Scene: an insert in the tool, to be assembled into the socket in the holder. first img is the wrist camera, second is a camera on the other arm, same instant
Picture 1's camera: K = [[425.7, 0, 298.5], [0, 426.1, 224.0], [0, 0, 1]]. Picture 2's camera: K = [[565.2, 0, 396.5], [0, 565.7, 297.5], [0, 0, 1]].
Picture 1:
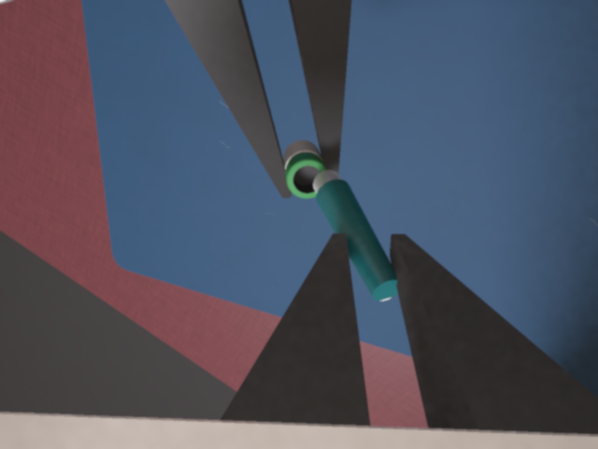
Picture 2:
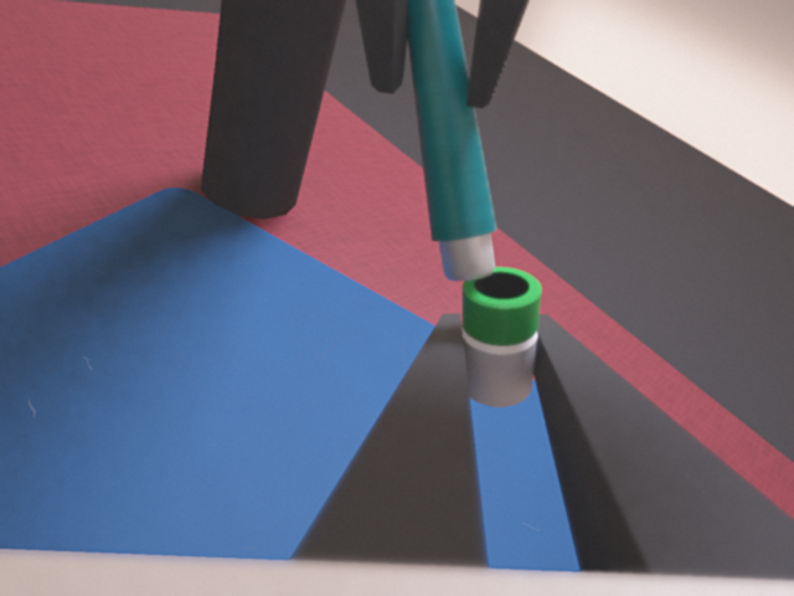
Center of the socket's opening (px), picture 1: (307,179)
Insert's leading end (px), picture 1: (325,180)
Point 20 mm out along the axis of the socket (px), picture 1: (314,205)
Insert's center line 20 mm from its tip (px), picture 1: (348,220)
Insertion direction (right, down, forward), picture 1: [-0.08, -0.46, 0.89]
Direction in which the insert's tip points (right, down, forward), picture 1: [-0.29, -0.66, 0.69]
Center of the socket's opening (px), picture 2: (501,285)
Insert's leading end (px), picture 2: (469,275)
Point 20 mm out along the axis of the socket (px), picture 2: (507,175)
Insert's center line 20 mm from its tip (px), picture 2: (452,159)
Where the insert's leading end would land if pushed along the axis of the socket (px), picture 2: (469,282)
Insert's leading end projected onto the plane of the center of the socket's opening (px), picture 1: (324,178)
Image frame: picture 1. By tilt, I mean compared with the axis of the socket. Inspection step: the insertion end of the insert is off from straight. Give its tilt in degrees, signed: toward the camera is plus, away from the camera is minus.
19°
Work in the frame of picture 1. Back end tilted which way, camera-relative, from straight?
Away from the camera.
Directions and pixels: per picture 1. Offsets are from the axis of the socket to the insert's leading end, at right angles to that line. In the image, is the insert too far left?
No
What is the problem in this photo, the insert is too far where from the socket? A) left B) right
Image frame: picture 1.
B
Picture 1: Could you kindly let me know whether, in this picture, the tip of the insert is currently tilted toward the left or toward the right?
The tip is tilted toward the left.
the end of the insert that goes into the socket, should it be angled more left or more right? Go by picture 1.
right
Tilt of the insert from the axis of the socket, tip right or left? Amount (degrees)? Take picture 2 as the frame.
10° right
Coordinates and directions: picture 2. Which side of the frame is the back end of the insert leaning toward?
Left
